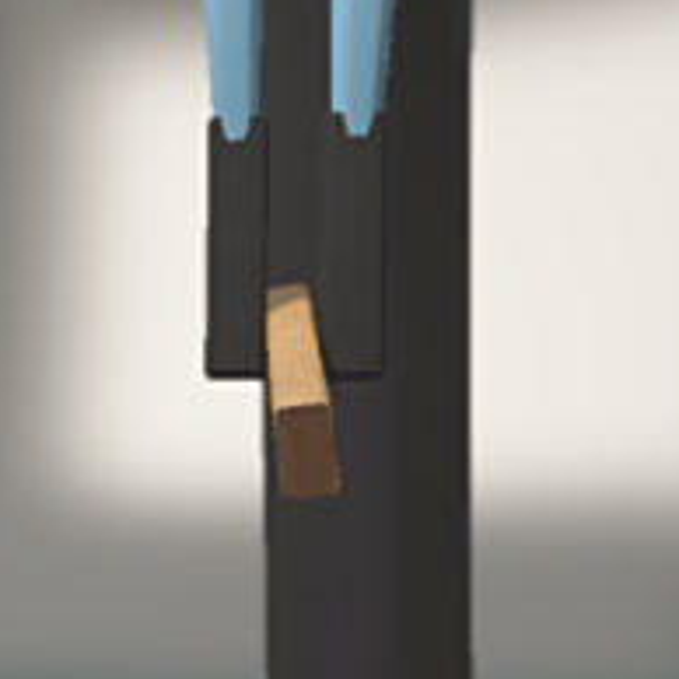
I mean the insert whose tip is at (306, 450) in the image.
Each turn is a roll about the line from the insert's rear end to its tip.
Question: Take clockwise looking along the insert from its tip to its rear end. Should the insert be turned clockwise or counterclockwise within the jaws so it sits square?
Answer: Clockwise
